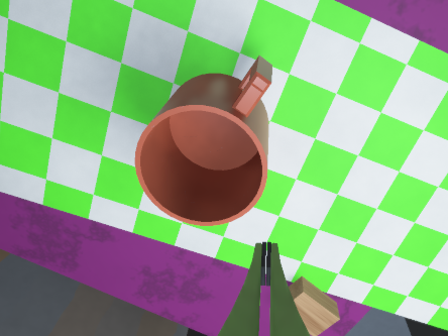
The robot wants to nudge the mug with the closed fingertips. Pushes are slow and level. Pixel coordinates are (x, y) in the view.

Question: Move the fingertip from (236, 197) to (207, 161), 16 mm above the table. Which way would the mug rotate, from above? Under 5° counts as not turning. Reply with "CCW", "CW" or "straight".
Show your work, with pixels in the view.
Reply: In the view, it goes mostly up.
The center of mass is at (216, 135). Projected to the push's height, it's at (219, 126).
The push's line passes left of the center of mass.
Pushing up, left of the center of mass, turns it clockwise.
Answer: CW
